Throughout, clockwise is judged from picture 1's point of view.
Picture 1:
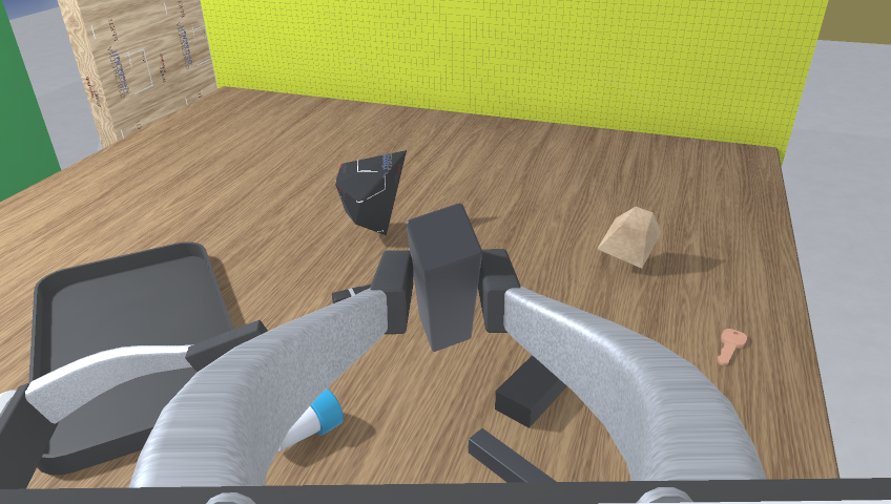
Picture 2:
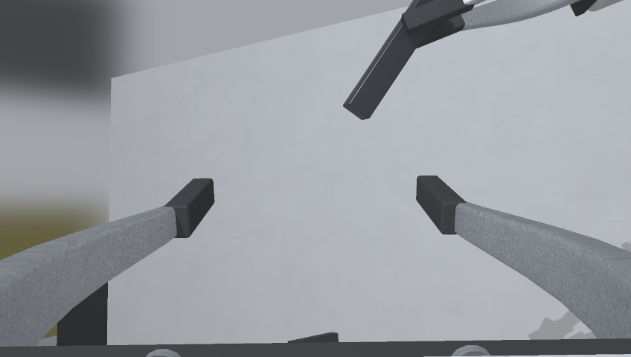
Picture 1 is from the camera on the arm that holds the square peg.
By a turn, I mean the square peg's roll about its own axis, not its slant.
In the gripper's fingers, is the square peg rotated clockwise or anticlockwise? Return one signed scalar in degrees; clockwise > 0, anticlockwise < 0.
-20
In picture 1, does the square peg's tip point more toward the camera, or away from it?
Away
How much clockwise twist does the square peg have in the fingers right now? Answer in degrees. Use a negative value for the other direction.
-20
